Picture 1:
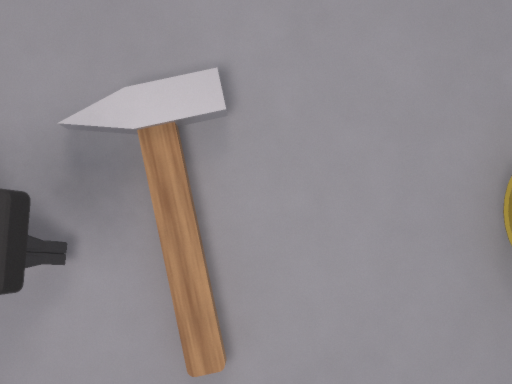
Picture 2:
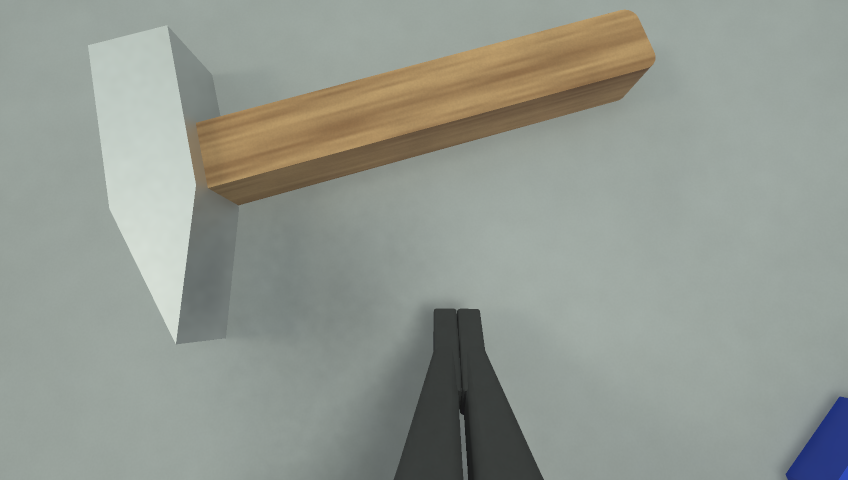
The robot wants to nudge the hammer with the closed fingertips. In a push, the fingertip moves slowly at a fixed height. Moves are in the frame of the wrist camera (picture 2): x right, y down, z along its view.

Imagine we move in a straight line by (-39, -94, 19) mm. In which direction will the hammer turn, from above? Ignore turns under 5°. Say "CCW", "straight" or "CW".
CCW

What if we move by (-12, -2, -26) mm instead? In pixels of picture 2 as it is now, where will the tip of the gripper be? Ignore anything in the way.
(422, 335)

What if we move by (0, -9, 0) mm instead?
(455, 297)

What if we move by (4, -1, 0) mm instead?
(468, 319)

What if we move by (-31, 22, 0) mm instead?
(368, 381)

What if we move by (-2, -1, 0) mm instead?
(449, 319)
